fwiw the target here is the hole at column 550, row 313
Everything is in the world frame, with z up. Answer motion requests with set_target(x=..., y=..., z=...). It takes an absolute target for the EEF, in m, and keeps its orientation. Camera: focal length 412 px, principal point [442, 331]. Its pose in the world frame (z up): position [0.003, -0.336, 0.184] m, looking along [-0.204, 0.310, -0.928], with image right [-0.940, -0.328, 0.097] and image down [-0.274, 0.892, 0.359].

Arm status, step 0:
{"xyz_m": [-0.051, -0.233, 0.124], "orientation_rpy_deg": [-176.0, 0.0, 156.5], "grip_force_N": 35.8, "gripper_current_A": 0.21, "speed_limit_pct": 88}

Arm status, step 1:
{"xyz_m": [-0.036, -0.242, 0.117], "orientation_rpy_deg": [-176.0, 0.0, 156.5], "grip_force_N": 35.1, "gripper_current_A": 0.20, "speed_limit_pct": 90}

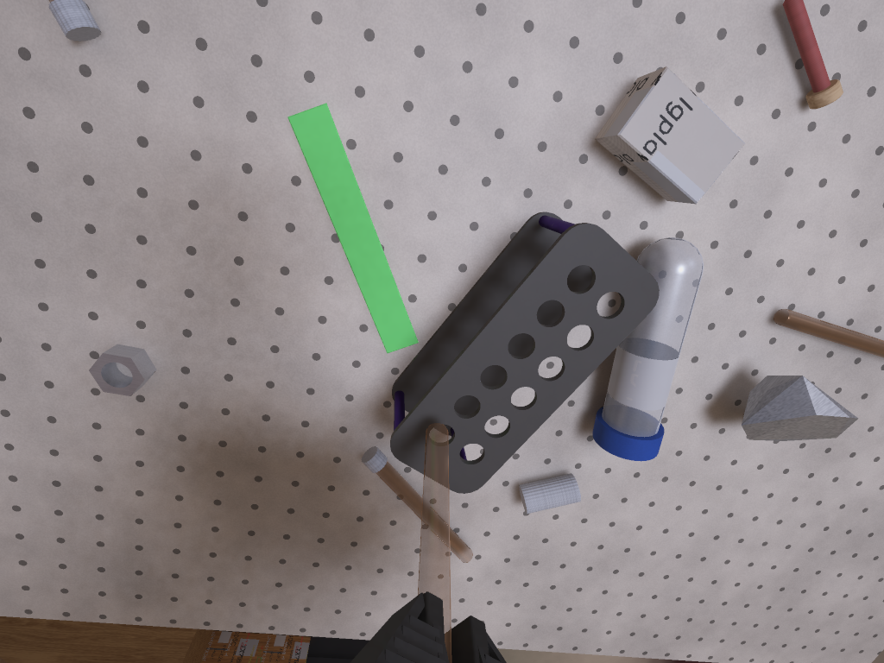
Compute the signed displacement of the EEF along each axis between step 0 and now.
[0.015, -0.009, -0.007]
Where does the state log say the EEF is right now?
[-0.036, -0.242, 0.117]
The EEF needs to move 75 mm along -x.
set_target(x=-0.111, y=-0.242, z=0.117)
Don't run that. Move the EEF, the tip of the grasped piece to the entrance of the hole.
set_target(x=-0.062, y=-0.297, z=0.110)
